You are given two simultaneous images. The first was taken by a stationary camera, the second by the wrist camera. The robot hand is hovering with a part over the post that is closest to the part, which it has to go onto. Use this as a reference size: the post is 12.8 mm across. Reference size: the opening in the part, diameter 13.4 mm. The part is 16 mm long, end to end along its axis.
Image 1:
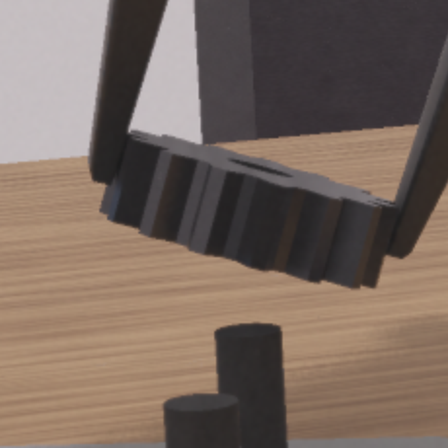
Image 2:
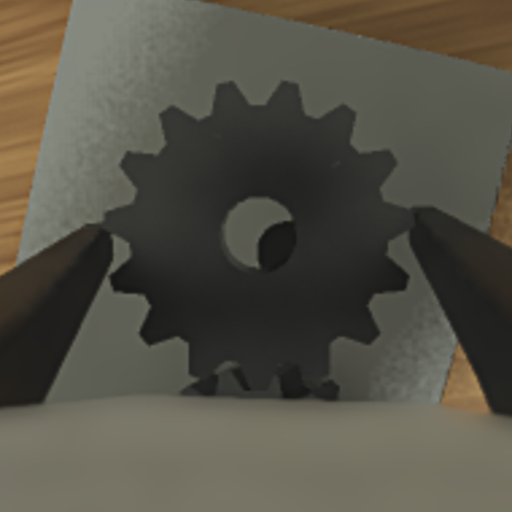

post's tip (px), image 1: [248, 329]
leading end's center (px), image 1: [238, 248]
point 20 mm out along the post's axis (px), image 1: [242, 225]
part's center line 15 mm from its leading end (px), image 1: [259, 172]
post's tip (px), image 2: [286, 252]
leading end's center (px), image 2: [259, 232]
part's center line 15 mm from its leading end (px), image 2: [258, 235]
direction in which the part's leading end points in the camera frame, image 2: [0.04, -0.01, 1.00]
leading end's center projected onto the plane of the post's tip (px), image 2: [284, 227]
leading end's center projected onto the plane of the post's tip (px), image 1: [242, 324]
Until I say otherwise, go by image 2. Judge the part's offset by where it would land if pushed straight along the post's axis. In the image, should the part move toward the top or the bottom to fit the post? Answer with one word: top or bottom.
bottom
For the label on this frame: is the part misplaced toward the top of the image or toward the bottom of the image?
Top
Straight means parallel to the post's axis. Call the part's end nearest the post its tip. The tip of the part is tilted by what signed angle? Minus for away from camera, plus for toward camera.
-19°
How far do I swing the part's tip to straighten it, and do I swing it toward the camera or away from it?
19°, toward the camera
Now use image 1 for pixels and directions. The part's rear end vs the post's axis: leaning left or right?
right
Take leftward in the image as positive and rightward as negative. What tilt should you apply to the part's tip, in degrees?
-18°
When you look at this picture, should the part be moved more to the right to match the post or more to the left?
right
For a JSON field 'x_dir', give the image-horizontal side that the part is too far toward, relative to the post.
left
